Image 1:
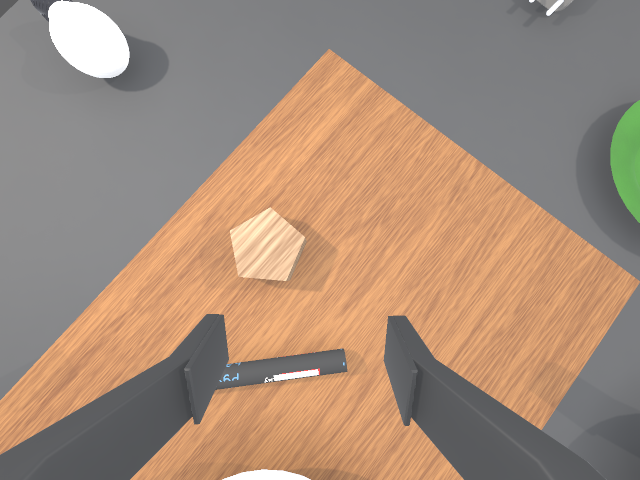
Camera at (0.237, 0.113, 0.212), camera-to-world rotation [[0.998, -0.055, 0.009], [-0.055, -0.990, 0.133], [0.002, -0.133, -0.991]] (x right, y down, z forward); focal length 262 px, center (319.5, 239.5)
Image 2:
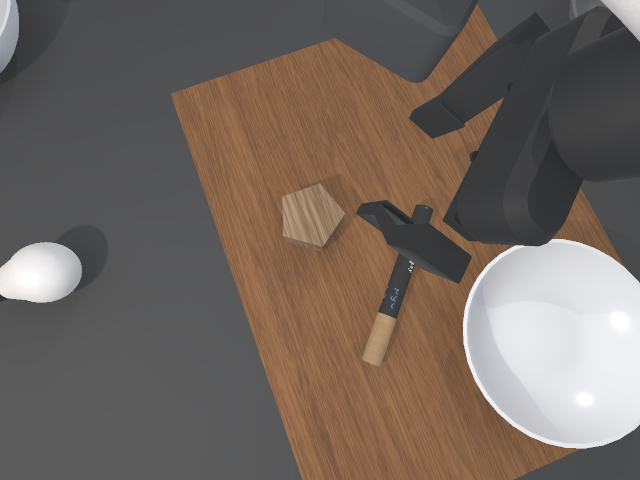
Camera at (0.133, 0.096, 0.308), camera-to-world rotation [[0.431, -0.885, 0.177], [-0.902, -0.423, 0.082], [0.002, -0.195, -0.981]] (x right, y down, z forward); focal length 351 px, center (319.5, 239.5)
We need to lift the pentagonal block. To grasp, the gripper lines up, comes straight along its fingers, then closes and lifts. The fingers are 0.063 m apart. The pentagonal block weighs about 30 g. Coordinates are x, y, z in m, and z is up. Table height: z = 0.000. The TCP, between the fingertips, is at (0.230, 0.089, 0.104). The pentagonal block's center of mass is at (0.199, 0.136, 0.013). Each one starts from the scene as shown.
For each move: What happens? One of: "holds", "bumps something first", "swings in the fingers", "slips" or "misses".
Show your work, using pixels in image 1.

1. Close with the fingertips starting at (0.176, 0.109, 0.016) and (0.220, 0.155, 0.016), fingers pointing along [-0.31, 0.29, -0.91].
Open fingertips: (238, 284) and (294, 221)
Their height above the table: 0.016 m
Way in: clear.
The fingers overlap it by 0.016 m from their tips.
Width at the pads: 0.051 m
Once gripped, the pads press on it head-on.
Weight: about 30 g
Center of mass: (269, 248)
The pads can hold that.
Answer: holds

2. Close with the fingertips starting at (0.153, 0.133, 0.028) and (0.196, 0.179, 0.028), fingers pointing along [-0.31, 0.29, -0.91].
Open fingertips: (199, 253) and (259, 187)
Their height above the table: 0.028 m
Way in: clear.
The fingers overlap it by 0.002 m from their tips.
They meet a corner or a slope.
That's too steep for friction to hold.
Answer: slips

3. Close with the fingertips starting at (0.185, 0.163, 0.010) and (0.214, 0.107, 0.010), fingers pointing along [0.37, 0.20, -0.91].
Open fingertips: (250, 215) and (290, 285)
Their height above the table: 0.010 m
Way in: clear.
The fingers overlap it by 0.022 m from their tips.
Width at the pads: 0.051 m
Once gripped, the pads press on it head-on.
Weight: about 30 g
Center of mass: (269, 248)
The pads can hold that.
Answer: holds

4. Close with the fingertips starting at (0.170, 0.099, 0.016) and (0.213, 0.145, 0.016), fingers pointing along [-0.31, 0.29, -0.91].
Open fingertips: (229, 299) and (286, 234)
Their height above the table: 0.016 m
Way in: a finger hits the pentagonal block at (301, 245).
Answer: bumps something first

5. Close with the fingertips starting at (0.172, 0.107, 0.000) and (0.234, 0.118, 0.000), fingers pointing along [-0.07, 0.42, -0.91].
Open fingertips: (239, 286) and (315, 268)
Their height above the table: 0.000 m
Way in: a finger hits the table at (233, 303).
Answer: bumps something first

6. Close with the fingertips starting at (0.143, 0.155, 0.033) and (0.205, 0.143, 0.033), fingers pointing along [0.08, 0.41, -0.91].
Open fingertips: (182, 221) and (271, 234)
Their height above the table: 0.033 m
Way in: clear.
Between the pads: nothing. They close 0.004 m short of it.
Answer: misses

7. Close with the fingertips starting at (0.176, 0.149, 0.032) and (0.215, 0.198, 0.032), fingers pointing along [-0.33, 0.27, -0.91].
Open fingertips: (229, 227) and (283, 157)
Their height above the table: 0.032 m
Way in: clear.
Between the pads: nothing. They close 0.003 m short of it.
Answer: misses

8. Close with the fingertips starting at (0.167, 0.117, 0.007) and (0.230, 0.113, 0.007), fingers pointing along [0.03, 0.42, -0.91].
Open fingertips: (229, 274) and (310, 275)
Their height above the table: 0.007 m
Way in: clear.
The fingers overlap it by 0.018 m from their tips.
Width at the pads: 0.041 m
Once gripped, the pads press on it about 20° from head-on.
Weight: about 30 g
Center of mass: (269, 248)
The pads can hold that.
Answer: holds
